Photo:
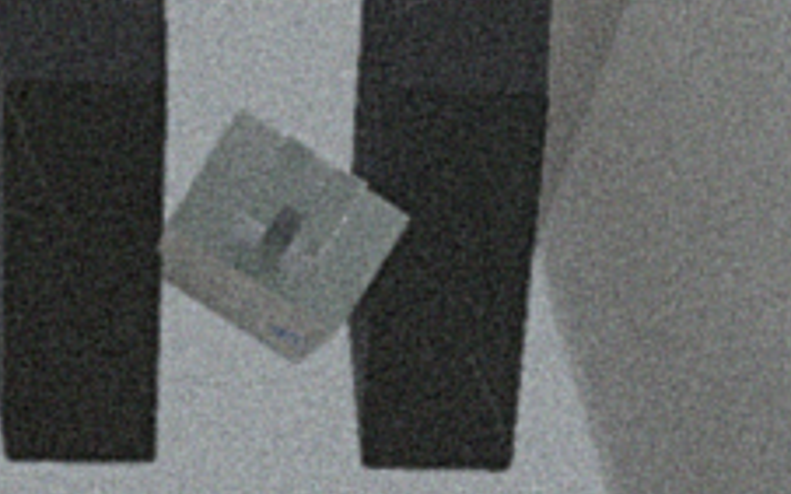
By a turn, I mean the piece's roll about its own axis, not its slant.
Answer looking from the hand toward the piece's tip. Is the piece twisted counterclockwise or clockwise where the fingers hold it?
Counterclockwise
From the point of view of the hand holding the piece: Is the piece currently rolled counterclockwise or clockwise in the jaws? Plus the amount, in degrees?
Counterclockwise, 31 degrees
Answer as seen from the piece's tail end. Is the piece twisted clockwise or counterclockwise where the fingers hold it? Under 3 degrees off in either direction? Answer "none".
Counterclockwise
